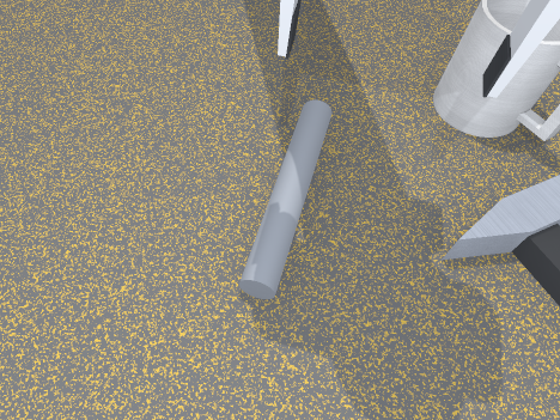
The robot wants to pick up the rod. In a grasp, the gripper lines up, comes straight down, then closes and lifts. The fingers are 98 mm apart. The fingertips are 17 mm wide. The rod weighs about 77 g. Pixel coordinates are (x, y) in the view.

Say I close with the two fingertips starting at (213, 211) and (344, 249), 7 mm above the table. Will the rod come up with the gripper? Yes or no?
Yes
